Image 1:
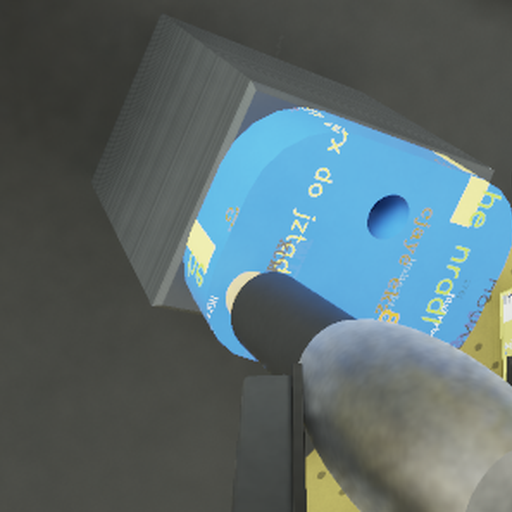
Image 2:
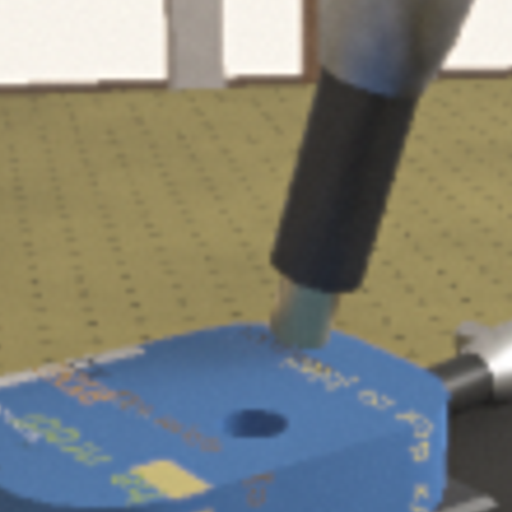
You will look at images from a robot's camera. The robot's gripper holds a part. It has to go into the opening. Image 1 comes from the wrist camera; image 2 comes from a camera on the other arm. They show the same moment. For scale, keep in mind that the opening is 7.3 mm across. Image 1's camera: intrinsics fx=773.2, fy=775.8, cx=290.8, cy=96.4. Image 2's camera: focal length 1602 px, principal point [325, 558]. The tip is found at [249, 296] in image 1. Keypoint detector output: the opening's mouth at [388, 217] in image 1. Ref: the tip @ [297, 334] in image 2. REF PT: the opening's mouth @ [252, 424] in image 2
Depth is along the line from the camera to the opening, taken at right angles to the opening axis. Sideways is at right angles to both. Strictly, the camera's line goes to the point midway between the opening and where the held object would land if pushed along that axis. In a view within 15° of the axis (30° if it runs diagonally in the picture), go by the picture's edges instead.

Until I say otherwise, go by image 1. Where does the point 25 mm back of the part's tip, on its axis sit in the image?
[324, 356]
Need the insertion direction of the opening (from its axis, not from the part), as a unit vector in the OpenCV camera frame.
[-0.42, -0.30, 0.86]
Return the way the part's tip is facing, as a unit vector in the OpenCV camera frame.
[-0.38, -0.03, 0.92]
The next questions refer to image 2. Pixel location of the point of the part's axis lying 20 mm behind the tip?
[345, 168]
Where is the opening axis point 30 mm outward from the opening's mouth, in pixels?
[248, 120]
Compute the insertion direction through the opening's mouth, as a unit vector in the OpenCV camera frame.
[-0.01, 0.89, 0.46]
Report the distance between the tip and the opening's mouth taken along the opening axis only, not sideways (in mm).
1.0
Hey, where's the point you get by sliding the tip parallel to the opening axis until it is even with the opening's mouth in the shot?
[297, 343]
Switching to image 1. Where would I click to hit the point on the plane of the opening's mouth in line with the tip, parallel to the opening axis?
[246, 292]
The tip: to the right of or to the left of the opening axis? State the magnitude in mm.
22.3 mm left
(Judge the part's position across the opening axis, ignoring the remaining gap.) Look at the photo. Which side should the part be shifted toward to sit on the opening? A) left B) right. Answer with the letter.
B
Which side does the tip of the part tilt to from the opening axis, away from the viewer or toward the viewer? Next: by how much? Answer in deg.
13° away
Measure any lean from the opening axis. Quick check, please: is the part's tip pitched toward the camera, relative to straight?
No
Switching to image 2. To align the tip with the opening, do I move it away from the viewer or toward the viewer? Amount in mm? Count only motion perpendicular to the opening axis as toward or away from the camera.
23.4 mm toward
